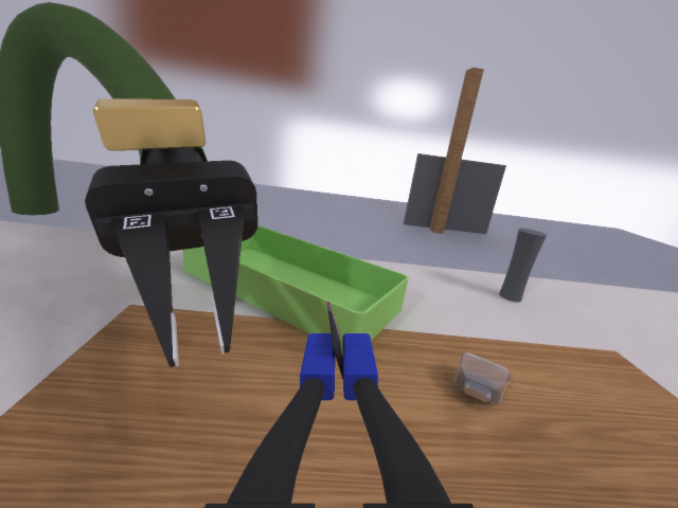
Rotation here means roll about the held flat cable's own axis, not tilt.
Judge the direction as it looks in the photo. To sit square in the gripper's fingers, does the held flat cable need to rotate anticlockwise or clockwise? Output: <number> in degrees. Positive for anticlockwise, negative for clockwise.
-16
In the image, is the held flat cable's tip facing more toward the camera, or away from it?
Away
